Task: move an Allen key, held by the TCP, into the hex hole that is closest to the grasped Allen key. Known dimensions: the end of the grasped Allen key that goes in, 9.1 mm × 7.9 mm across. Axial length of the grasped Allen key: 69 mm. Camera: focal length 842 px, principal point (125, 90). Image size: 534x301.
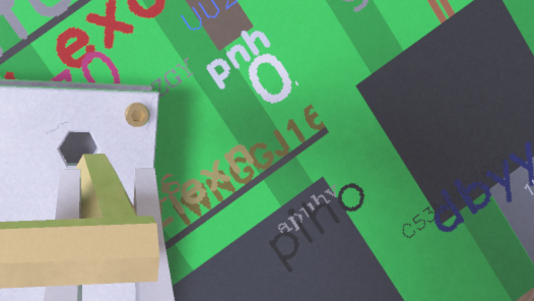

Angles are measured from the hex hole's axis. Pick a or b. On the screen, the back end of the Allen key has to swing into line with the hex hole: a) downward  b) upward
a
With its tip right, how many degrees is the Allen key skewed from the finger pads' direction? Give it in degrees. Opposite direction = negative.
-4
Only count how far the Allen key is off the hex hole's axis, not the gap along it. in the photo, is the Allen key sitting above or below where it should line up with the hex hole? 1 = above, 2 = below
1
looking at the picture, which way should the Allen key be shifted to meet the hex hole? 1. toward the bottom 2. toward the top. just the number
1
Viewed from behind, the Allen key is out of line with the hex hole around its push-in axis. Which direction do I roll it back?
Clockwise
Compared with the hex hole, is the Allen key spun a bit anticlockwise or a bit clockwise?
anticlockwise
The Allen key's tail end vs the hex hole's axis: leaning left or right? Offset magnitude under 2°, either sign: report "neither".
Left
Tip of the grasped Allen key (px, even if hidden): (94, 171)
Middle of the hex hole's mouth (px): (79, 149)
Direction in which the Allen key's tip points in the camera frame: [-0.09, -0.07, 0.99]
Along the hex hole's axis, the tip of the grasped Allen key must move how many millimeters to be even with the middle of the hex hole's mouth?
Can't tell exactly when looking along the axis: about 25 to 47 mm. A look from the side would help.
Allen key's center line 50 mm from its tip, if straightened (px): (132, 251)
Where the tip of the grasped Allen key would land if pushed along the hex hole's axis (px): (79, 141)
